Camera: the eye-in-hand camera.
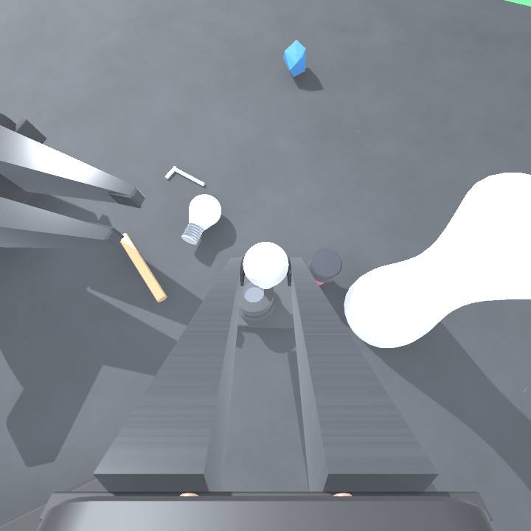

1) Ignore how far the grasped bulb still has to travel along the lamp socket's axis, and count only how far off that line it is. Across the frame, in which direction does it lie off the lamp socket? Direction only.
right
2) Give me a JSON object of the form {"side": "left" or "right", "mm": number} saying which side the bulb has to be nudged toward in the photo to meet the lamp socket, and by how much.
{"side": "left", "mm": 9.3}
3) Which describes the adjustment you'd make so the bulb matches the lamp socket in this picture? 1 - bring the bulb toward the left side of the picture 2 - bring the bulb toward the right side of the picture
1
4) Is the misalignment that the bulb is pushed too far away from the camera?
Yes
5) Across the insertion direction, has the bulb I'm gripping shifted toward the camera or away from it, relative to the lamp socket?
It has shifted away from the camera.
